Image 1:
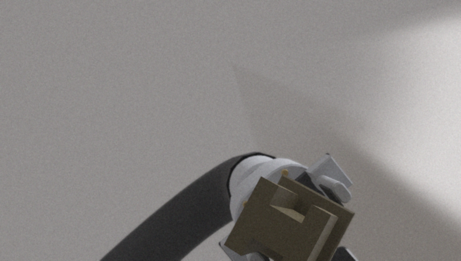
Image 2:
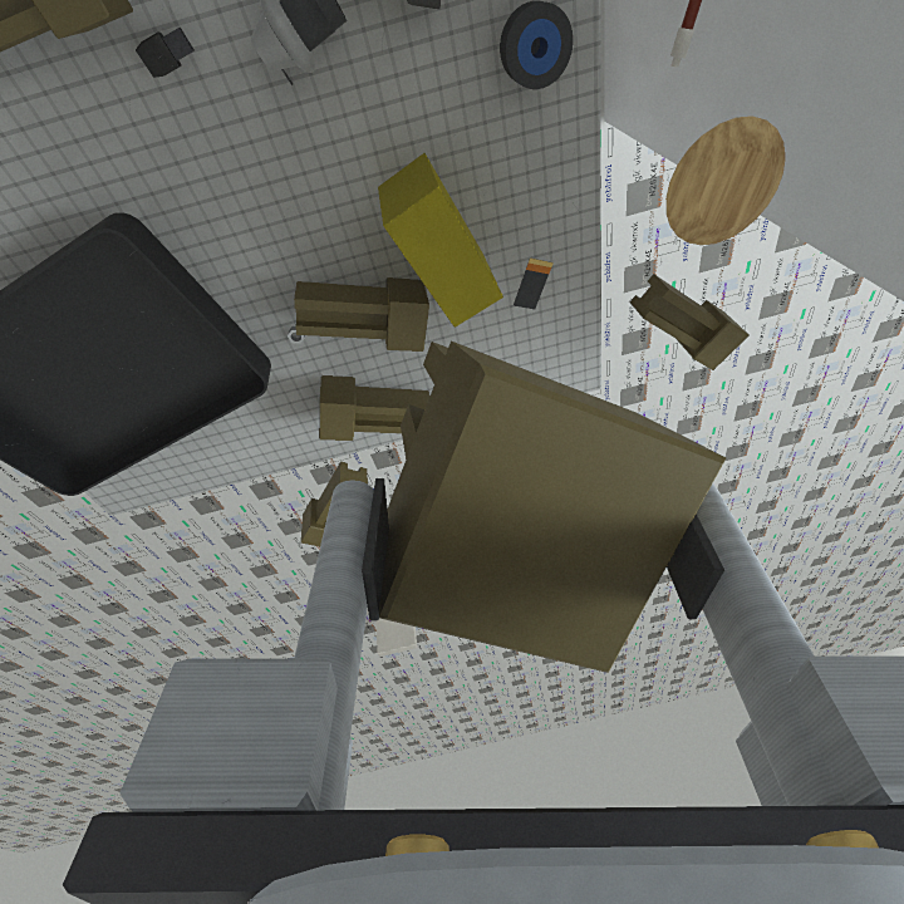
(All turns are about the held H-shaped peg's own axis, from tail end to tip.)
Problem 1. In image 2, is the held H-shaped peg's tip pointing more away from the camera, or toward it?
Away

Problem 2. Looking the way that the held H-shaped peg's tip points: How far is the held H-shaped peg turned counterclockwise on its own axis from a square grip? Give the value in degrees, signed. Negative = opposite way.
-20.9
